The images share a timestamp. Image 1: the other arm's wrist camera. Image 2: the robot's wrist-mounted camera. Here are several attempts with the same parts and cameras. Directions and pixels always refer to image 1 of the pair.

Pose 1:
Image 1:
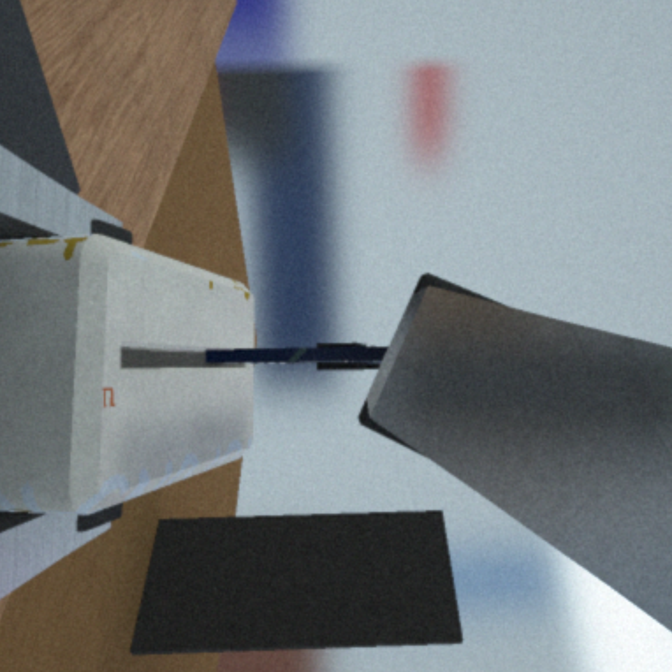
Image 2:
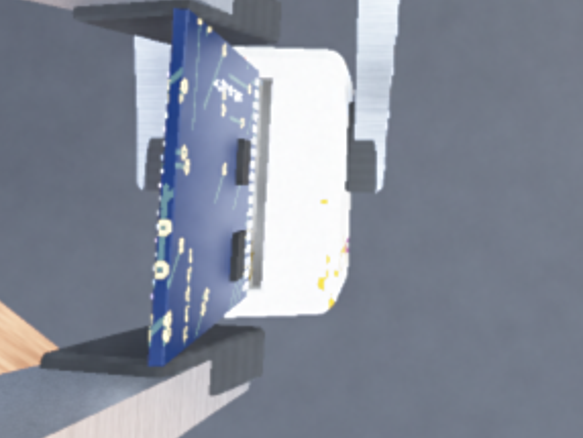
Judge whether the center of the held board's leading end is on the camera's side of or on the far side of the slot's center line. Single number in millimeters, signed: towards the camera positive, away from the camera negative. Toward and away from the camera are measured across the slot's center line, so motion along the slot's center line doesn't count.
0

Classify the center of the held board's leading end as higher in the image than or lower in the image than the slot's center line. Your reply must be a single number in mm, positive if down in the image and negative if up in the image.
0

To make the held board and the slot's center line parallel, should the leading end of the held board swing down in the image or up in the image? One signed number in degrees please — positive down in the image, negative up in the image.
0.0

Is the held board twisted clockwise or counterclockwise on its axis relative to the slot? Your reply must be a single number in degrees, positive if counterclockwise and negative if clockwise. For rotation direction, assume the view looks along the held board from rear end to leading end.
0.0
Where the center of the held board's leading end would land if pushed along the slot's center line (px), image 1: (198, 359)

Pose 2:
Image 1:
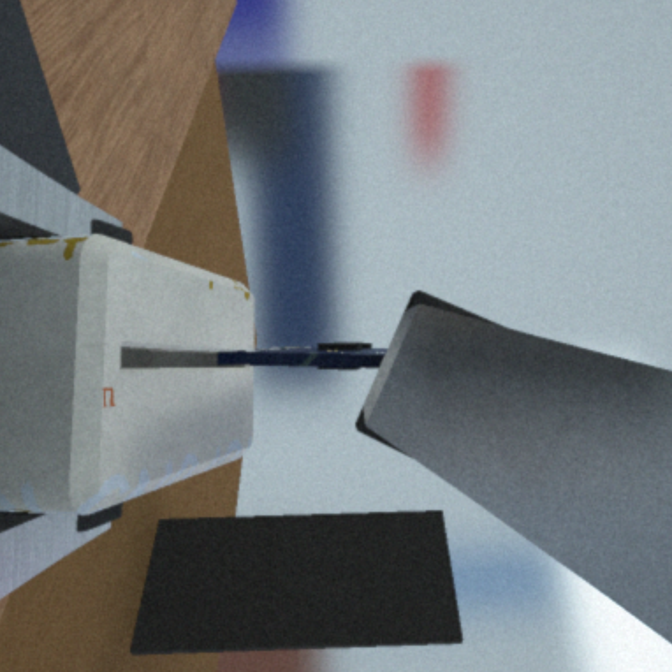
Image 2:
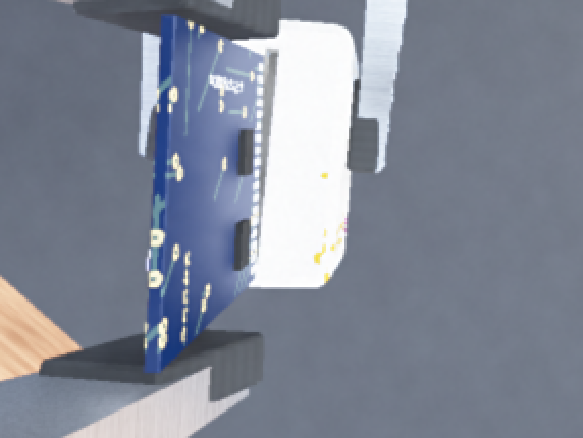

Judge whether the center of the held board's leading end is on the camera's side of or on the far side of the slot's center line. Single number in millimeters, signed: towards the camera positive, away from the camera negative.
-3

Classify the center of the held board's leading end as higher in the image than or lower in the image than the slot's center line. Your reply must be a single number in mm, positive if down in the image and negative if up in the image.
-1

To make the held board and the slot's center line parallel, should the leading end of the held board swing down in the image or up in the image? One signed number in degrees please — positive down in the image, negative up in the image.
1.9

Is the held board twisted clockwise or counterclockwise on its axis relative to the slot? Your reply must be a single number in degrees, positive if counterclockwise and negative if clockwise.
2.7
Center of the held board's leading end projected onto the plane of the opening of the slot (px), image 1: (207, 354)

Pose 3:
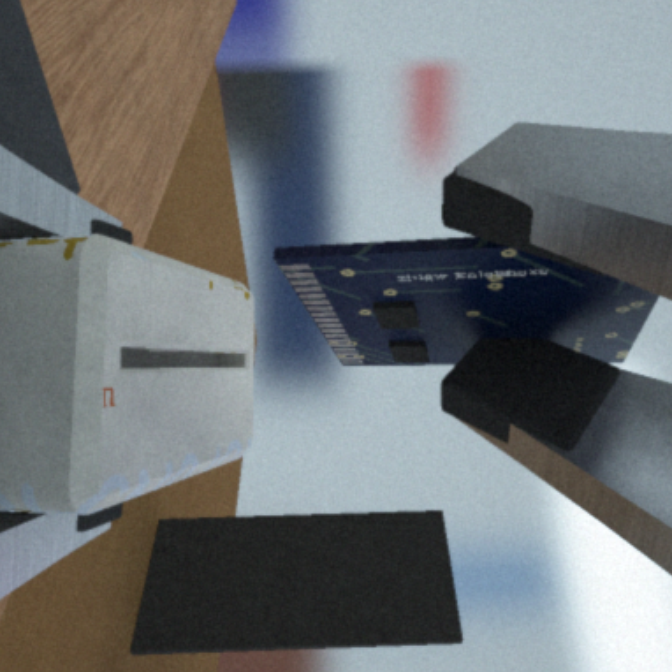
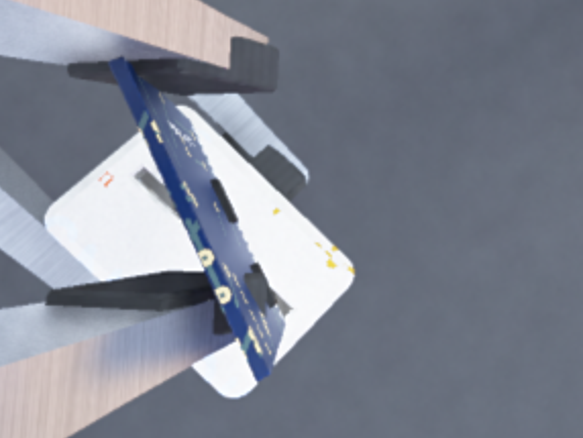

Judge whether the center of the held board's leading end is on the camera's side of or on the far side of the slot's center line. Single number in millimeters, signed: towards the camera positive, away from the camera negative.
-2

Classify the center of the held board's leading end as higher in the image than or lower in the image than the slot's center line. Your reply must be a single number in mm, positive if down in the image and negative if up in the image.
-6

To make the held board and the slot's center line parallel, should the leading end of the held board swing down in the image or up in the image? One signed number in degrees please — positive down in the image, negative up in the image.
0.0

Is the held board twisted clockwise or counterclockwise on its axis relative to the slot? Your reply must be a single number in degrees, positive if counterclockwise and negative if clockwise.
-19.4
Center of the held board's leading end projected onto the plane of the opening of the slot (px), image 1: (203, 320)
